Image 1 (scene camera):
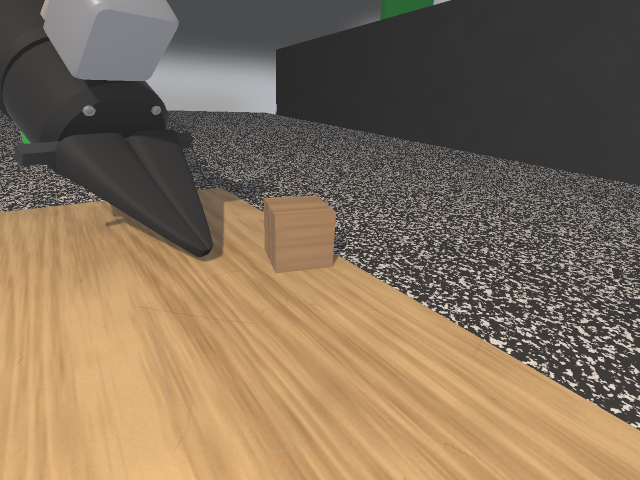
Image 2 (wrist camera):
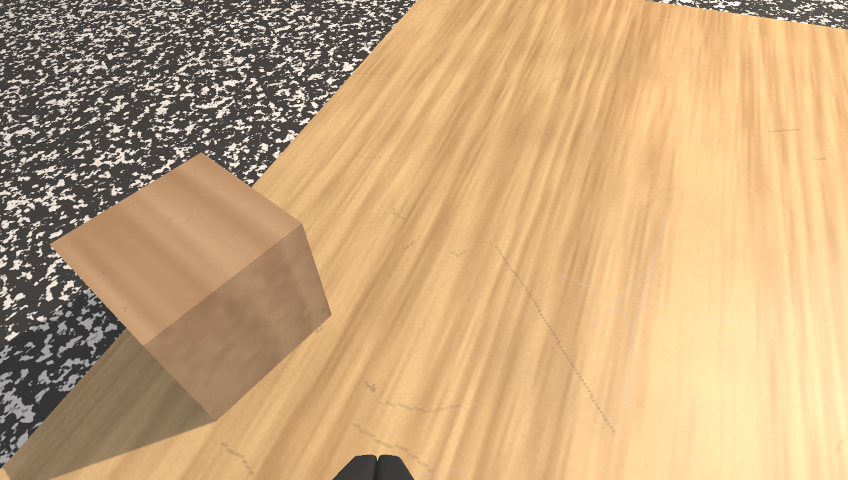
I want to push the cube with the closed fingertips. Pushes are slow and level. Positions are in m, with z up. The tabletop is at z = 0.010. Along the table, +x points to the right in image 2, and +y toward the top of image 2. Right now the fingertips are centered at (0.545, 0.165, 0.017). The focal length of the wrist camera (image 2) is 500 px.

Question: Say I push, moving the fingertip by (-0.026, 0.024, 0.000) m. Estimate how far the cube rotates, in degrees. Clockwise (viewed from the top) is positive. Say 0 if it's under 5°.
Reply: 0

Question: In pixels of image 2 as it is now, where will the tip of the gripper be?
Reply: (253, 337)

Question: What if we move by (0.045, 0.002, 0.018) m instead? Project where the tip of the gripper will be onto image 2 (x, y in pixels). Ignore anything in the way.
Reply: (700, 408)
